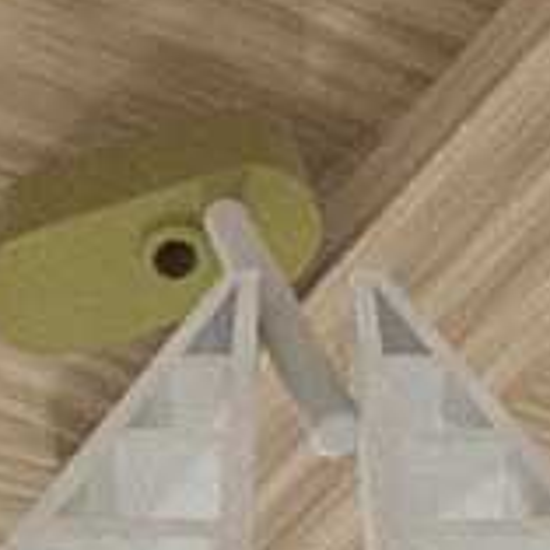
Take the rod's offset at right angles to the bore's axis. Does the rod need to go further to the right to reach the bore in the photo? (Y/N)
N
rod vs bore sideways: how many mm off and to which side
8.8 mm, right
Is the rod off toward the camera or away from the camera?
toward the camera
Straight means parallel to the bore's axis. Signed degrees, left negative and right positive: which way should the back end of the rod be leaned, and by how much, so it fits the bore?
-8°
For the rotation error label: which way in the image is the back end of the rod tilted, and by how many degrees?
Right, 8°
